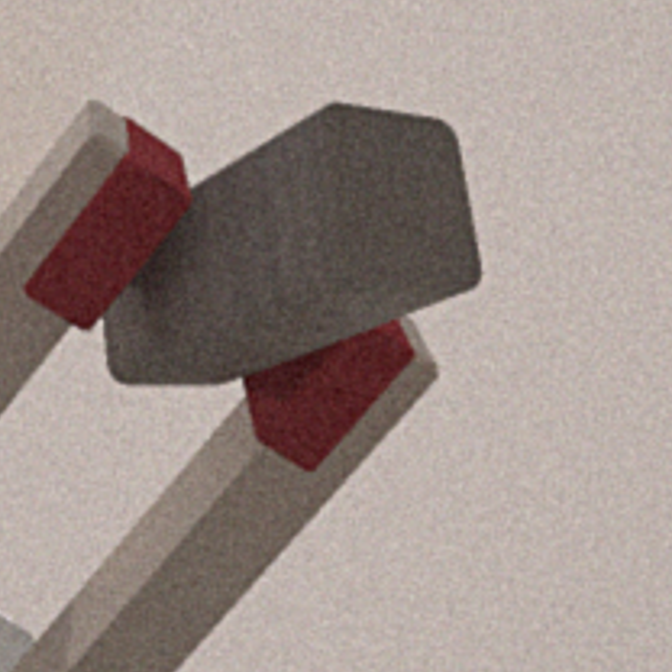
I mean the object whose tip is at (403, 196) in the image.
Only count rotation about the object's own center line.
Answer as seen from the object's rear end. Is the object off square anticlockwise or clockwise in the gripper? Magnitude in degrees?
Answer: 31° clockwise
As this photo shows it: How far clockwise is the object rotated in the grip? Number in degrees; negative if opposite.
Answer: -31
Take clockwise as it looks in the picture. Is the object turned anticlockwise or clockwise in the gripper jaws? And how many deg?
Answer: 31° anticlockwise
